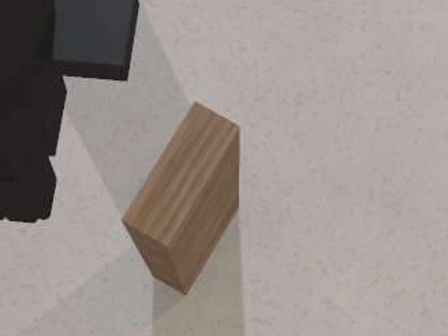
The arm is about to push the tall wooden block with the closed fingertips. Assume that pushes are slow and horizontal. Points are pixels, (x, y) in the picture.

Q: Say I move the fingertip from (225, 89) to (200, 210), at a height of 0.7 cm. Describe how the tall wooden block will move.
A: It slides along with almost no turn.

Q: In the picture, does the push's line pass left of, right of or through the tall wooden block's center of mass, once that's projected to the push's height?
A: Through it
